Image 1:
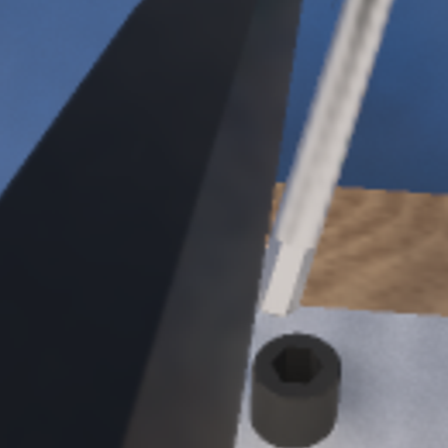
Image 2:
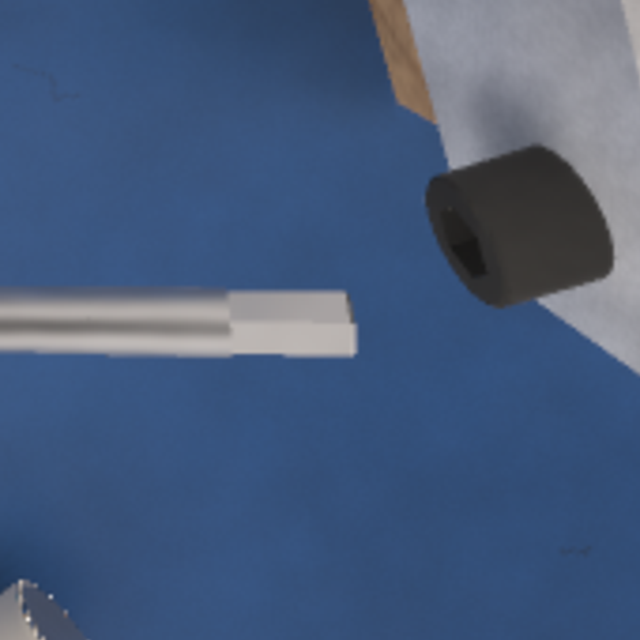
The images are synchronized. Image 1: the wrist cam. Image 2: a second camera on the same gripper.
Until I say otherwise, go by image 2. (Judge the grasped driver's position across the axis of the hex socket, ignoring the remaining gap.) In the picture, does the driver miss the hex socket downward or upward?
It misses downward in the picture.

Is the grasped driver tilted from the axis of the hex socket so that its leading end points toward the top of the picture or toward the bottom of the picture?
down

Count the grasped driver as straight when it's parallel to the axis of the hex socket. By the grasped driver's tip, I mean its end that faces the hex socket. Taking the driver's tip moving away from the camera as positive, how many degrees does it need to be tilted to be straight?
7°

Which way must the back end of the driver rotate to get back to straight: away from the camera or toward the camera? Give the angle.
Toward the camera, 7°
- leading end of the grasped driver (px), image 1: x=273, y=305
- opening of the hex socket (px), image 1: x=297, y=364
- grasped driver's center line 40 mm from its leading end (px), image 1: x=361, y=24
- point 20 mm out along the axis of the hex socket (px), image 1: x=306, y=248
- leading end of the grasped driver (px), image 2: x=351, y=324
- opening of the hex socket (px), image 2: x=462, y=242
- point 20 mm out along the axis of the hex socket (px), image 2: x=237, y=310
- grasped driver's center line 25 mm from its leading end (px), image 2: x=58, y=319
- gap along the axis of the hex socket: 11.4 mm
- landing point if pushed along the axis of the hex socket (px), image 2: x=482, y=285
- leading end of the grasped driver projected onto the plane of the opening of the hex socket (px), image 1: x=269, y=371
